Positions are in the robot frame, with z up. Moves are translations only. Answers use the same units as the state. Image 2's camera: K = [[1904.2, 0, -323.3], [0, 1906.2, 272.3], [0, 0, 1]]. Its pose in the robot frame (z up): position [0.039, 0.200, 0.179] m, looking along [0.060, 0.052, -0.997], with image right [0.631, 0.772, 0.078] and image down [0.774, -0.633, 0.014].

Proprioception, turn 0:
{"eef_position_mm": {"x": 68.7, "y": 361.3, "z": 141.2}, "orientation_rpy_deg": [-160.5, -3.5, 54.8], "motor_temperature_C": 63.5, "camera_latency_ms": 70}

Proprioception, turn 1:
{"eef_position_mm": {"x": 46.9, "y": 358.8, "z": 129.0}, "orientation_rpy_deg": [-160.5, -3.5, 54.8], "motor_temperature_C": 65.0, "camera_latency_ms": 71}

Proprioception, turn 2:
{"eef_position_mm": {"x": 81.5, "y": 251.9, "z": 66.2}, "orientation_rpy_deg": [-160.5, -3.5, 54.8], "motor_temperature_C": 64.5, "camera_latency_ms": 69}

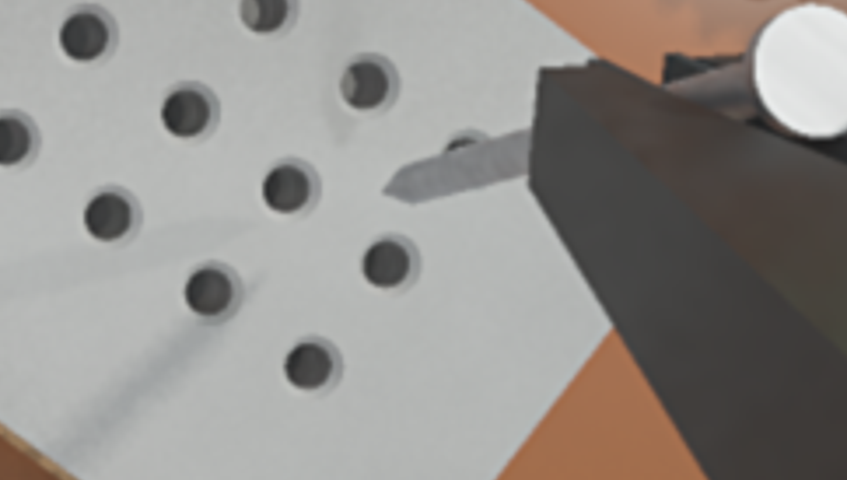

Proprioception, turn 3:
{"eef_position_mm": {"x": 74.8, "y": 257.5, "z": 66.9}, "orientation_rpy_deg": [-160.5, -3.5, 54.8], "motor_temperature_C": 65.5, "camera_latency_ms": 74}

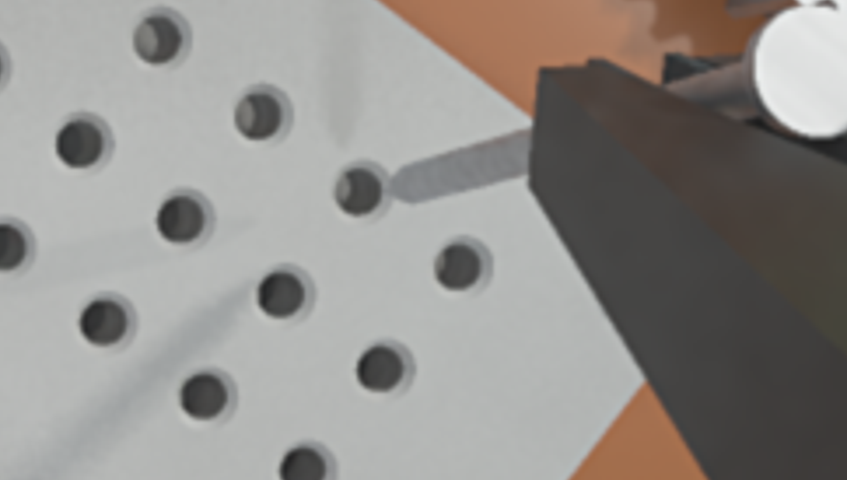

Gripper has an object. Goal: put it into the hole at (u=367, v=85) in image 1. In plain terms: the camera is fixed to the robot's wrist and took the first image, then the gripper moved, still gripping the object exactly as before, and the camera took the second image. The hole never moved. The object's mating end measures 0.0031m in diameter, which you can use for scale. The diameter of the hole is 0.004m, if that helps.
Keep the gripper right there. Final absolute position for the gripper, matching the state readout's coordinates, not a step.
{"x": 74.8, "y": 257.5, "z": 66.9}
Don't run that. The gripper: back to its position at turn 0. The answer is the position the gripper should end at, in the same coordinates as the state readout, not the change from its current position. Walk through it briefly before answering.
Now at {"x": 74.8, "y": 257.5, "z": 66.9}
Move by {"x": -6.1, "y": 103.8, "z": 74.3}
x: 74.8 - 6.1 = 68.7
y: 257.5 + 103.8 = 361.3
z: 66.9 + 74.3 = 141.2
Answer: {"x": 68.7, "y": 361.3, "z": 141.2}
